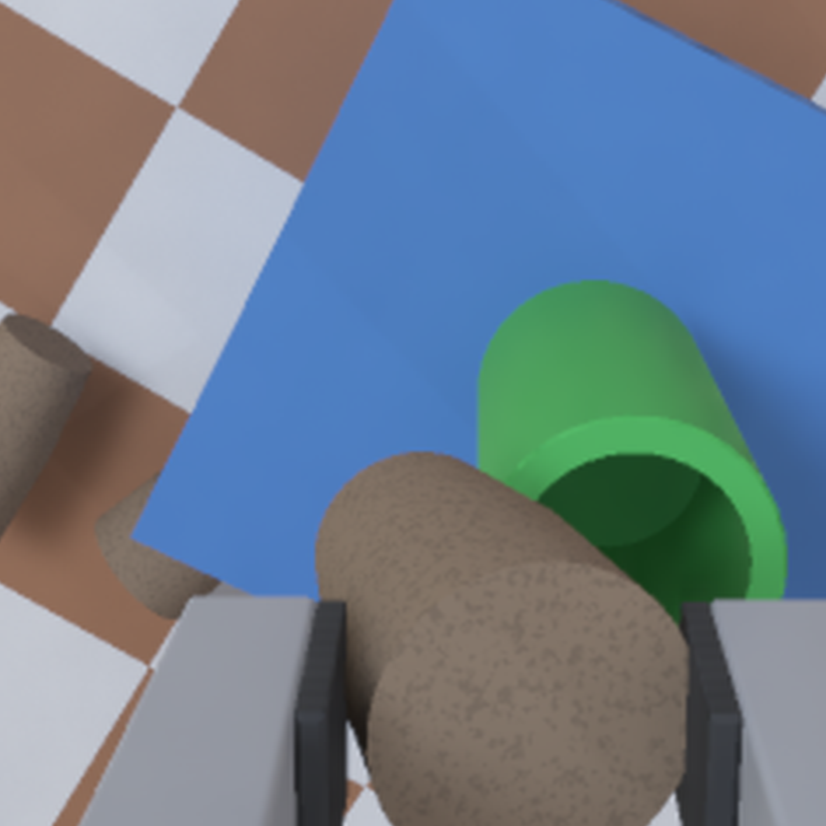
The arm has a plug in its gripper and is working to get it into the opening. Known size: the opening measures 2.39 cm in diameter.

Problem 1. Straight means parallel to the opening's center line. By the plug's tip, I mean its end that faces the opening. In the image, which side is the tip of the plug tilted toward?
Left
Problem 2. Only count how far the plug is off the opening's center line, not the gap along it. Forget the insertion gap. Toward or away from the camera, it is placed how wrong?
Too much toward the camera
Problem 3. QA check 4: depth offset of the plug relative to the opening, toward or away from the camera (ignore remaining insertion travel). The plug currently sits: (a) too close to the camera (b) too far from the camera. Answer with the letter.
a
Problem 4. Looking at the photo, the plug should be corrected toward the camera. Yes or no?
No
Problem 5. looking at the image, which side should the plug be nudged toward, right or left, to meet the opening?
right
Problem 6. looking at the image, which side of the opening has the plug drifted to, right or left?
left
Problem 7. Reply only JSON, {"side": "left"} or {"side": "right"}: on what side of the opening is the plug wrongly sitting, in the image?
{"side": "left"}
